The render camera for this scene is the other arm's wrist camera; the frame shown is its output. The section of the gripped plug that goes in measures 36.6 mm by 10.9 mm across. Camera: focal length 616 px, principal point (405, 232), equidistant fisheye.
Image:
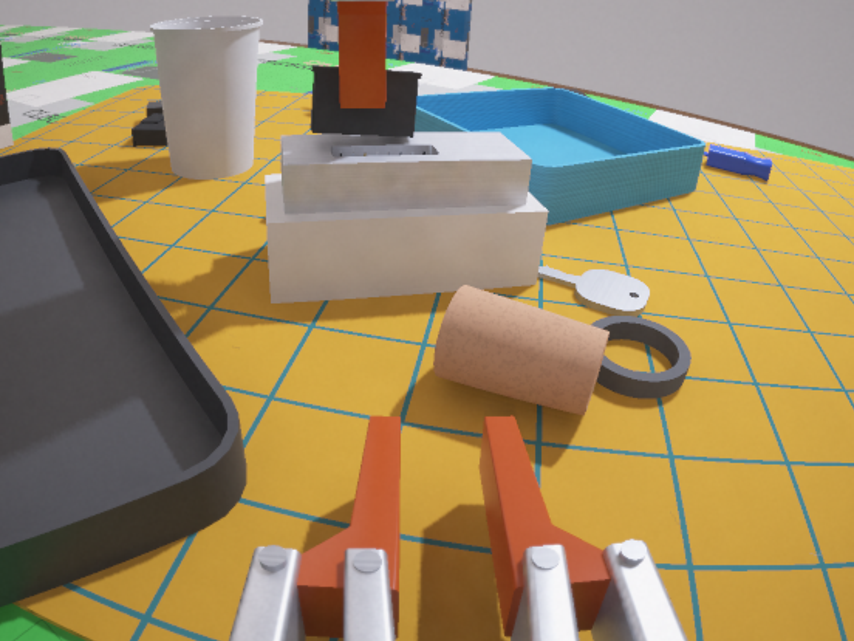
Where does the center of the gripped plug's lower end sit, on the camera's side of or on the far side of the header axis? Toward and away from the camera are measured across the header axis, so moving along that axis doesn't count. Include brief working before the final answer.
Leading end at (361, 133), header at (384, 150)
Gap along the axis ≈ 2.3 mm
Pushed straight in, it lands at (361, 139)
Its miss has a component of 10.3 px away from the camera
Scale that way ≈ 0.86 px/mm
Offset = 10.3 / 0.86 = 12.0 mm
Final answer: Far side
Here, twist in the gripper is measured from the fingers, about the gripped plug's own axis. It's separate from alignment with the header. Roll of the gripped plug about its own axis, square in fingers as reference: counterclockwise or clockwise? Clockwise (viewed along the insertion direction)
Counterclockwise
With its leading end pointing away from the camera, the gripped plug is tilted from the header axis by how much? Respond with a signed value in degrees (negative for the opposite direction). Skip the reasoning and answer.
-9
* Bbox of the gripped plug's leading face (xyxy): [310, 128, 414, 137]
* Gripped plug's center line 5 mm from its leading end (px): (362, 119)
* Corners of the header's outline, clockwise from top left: (328, 146), (432, 144), (440, 154), (332, 156)
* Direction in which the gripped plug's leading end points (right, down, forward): [-0.08, 0.95, 0.29]
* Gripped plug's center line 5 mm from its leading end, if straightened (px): (362, 119)
